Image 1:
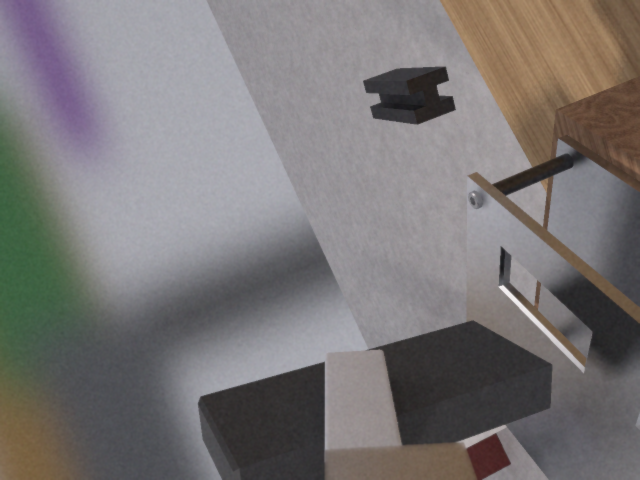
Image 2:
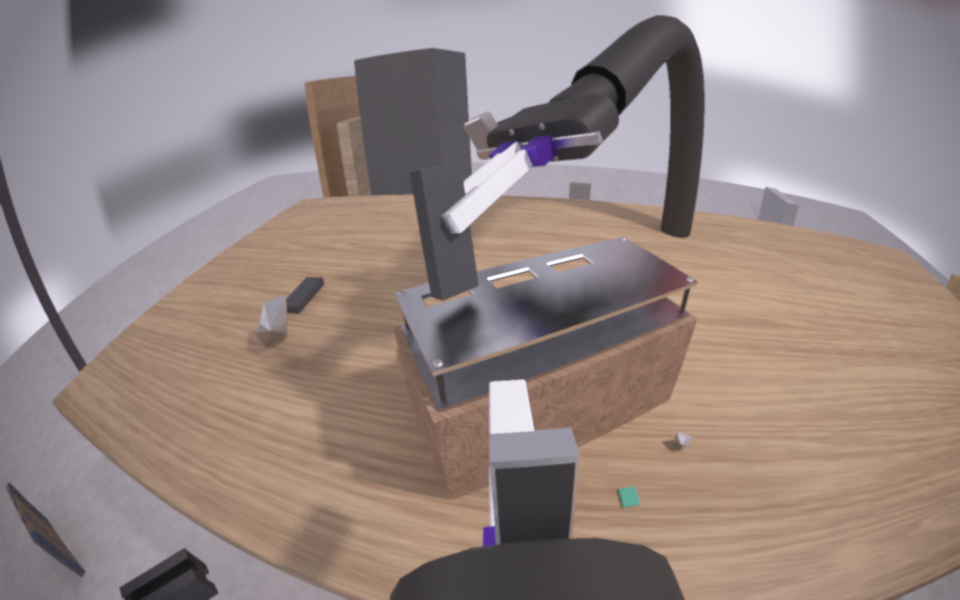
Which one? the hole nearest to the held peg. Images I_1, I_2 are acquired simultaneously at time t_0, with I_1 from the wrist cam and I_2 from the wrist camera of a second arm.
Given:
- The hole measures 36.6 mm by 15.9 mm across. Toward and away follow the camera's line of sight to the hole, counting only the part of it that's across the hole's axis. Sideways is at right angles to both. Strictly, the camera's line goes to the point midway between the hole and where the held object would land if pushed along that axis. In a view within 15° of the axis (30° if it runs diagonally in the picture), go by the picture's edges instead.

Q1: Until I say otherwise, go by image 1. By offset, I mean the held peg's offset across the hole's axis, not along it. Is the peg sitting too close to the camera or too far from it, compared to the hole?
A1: Too far

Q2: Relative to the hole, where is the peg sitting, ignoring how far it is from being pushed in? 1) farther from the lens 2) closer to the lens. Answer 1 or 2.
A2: 1

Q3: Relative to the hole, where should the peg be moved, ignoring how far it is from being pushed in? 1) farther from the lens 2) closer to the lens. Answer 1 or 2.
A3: 2

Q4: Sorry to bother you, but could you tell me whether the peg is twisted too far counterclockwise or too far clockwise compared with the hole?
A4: Counterclockwise

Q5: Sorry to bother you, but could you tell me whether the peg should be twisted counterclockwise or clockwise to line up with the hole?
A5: Clockwise

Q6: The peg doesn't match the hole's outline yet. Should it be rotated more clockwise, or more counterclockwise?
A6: It should be rotated more clockwise.

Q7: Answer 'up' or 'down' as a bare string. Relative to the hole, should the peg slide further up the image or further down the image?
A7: up

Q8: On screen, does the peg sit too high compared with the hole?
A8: No

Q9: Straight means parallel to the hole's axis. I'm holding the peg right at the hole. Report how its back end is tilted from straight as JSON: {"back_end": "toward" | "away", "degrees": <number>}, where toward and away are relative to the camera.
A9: {"back_end": "toward", "degrees": 13}

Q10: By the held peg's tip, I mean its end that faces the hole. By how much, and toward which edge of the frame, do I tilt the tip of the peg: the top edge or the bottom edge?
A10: 7° toward the top edge
